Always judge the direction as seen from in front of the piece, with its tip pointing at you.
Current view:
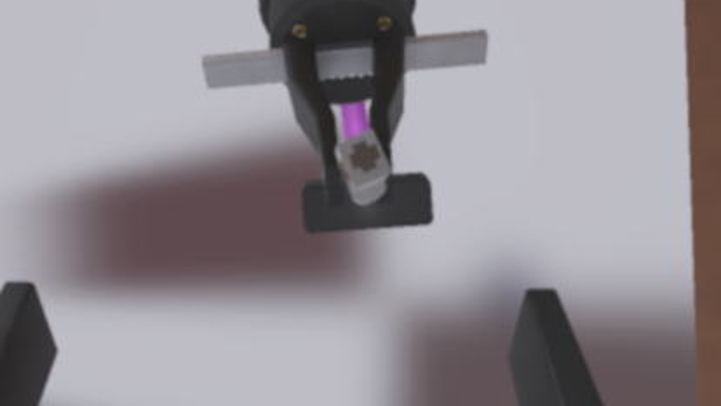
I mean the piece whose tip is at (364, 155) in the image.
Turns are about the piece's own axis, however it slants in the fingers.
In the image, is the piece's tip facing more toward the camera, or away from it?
toward

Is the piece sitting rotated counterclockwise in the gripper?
yes
